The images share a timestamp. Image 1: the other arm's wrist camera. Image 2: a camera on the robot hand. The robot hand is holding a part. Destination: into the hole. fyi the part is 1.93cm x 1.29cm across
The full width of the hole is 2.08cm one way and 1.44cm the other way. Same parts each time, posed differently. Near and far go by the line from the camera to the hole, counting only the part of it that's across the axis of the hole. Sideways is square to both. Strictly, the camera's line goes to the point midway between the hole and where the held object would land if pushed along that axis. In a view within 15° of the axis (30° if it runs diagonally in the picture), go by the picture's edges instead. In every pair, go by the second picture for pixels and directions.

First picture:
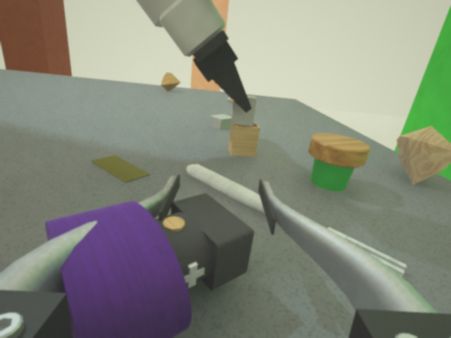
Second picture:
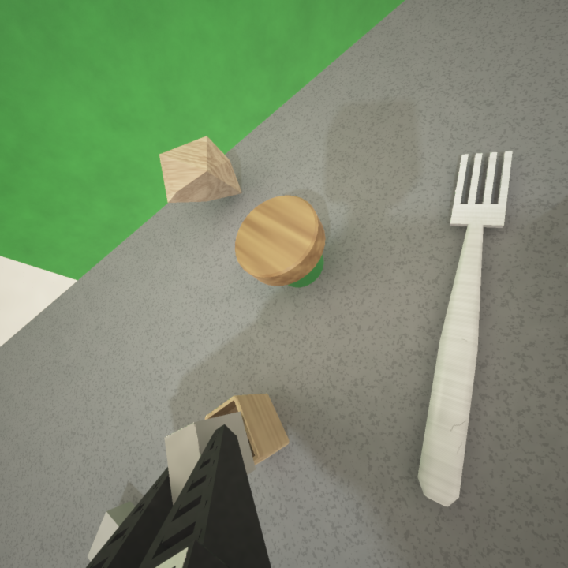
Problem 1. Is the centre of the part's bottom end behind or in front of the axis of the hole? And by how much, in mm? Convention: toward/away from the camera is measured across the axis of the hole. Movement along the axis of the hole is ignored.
in front, 2 mm

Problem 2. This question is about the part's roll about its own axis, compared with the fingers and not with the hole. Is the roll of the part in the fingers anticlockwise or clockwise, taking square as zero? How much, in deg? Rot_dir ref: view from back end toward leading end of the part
clockwise, 8 degrees

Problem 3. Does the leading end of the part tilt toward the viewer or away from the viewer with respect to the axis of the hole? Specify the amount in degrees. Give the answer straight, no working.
toward, 2 degrees

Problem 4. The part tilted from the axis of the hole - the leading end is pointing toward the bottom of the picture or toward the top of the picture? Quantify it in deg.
up, 2 degrees
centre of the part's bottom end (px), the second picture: (234, 445)
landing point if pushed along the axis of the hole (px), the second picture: (235, 444)
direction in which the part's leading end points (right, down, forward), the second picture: [0.43, 0.30, 0.85]

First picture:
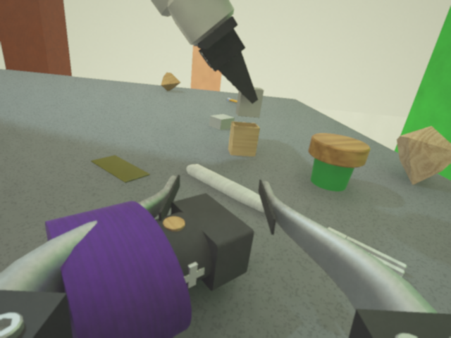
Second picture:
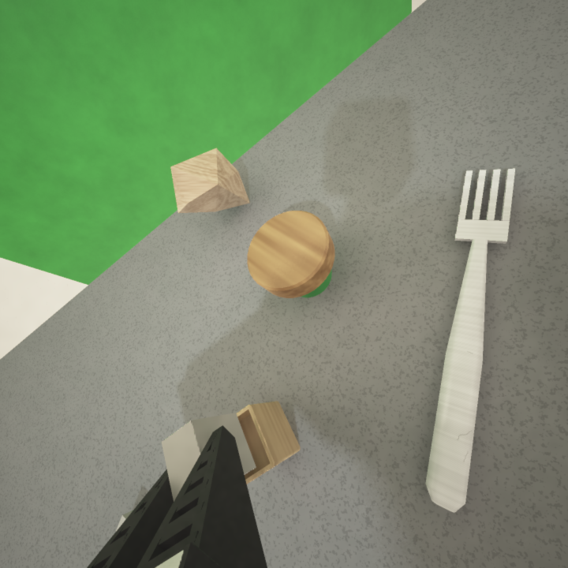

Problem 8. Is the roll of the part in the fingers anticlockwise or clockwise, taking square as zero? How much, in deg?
0 degrees

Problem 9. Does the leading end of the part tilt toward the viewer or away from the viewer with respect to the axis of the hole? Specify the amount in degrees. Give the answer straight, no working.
0 degrees

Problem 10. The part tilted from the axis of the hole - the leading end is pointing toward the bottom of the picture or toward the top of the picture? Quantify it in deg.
0 degrees
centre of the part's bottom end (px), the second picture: (232, 447)
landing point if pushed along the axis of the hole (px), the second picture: (244, 442)
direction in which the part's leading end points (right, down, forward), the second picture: [0.41, 0.34, 0.85]

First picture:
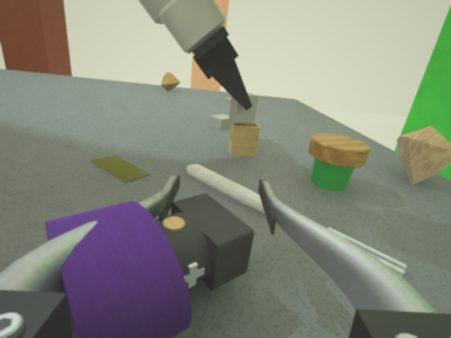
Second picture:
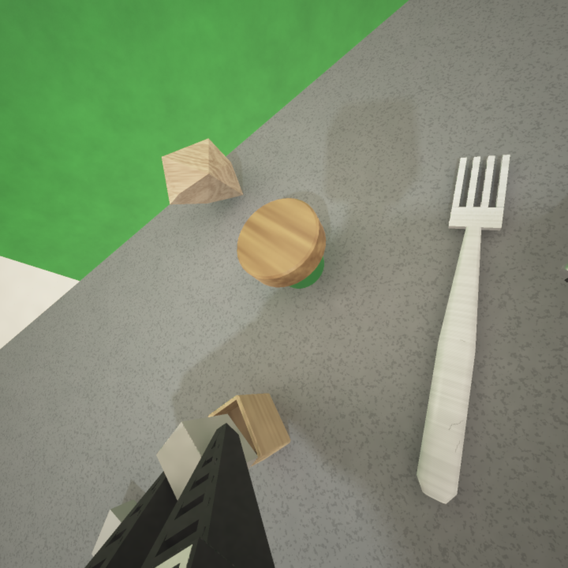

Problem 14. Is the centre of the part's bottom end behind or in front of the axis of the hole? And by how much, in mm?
in front, 1 mm

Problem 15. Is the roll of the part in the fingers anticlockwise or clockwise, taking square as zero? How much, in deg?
anticlockwise, 17 degrees

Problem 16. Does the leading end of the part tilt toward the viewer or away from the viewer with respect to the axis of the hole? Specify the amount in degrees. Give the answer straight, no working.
0 degrees

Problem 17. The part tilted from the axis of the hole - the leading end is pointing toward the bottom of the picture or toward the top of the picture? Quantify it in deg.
0 degrees
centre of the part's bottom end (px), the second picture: (231, 447)
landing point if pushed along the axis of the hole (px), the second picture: (235, 446)
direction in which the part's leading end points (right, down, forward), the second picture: [0.41, 0.34, 0.85]

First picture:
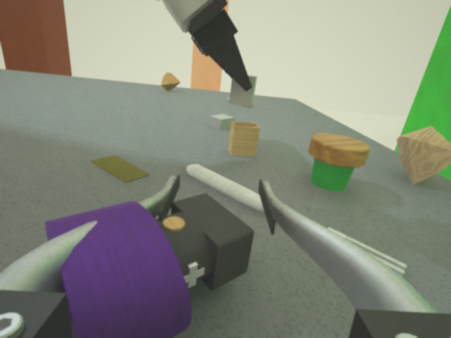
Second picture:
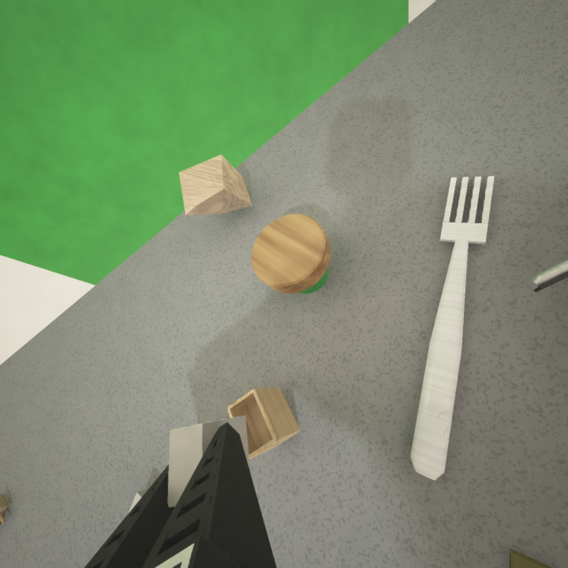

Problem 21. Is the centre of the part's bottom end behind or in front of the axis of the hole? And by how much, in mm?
in front, 2 mm

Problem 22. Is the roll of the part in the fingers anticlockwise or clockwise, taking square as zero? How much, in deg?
clockwise, 21 degrees

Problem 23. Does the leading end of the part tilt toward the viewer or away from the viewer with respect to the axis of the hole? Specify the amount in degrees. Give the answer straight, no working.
0 degrees

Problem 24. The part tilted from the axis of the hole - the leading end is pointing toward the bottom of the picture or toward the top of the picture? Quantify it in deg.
0 degrees
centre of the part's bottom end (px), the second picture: (233, 446)
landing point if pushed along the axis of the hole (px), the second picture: (257, 437)
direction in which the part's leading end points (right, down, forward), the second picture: [0.41, 0.34, 0.85]
